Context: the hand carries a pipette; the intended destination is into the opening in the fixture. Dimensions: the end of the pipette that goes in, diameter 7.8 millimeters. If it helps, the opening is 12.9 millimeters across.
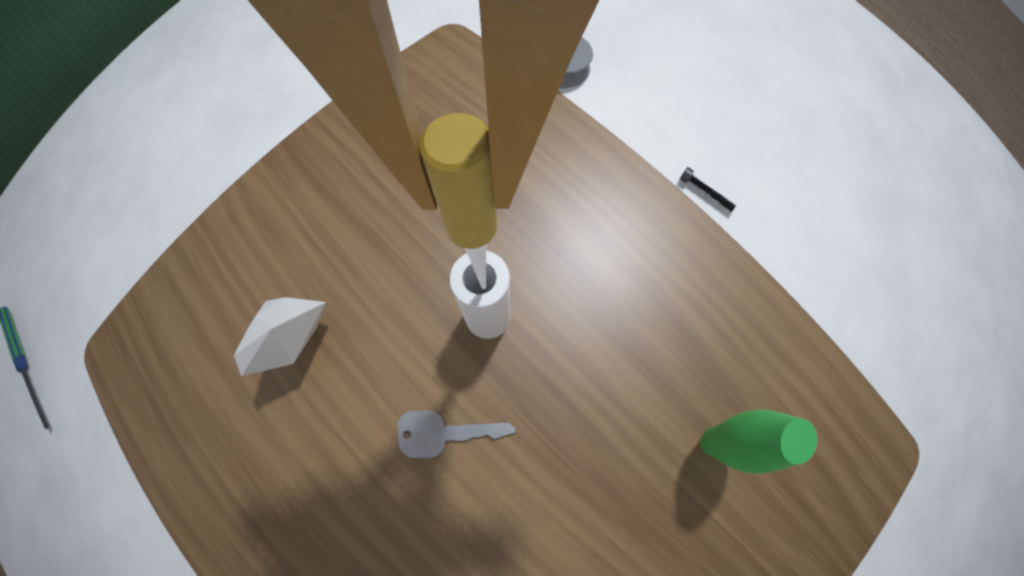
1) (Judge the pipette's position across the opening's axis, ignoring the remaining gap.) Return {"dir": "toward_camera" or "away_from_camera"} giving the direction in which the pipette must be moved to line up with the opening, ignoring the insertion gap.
{"dir": "away_from_camera"}

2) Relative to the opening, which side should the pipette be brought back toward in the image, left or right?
Left

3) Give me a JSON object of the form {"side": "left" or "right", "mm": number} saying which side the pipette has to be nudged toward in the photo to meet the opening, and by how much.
{"side": "left", "mm": 0.9}
